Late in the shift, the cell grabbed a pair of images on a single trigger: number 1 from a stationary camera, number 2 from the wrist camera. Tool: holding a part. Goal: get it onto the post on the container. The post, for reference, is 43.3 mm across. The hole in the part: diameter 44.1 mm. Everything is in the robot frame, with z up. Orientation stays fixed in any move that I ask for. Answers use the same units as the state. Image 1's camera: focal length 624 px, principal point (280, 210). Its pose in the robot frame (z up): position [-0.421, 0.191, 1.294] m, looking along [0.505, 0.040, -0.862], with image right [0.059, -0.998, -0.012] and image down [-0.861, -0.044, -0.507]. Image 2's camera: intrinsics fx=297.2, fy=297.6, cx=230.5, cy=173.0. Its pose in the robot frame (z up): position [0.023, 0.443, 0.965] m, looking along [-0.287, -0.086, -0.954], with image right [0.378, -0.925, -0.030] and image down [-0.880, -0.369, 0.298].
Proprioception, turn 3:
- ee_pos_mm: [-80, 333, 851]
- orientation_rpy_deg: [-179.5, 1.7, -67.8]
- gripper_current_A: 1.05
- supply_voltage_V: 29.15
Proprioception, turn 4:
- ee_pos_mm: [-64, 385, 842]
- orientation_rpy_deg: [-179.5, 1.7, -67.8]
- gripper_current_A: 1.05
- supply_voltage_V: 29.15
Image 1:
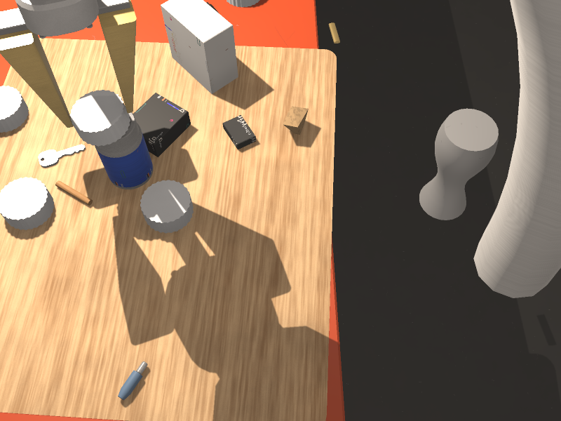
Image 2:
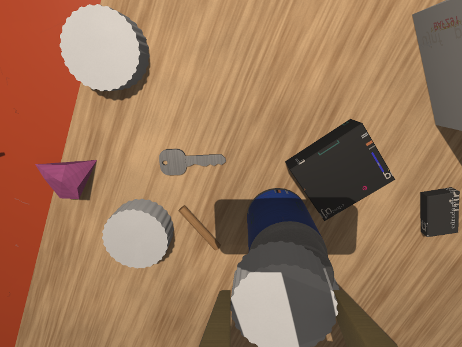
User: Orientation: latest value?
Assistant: [-179.5, 1.7, -67.8]
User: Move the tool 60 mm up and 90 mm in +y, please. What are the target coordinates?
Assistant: [-64, 475, 902]
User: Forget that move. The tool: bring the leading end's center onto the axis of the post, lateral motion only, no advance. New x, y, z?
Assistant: [-61, 378, 842]
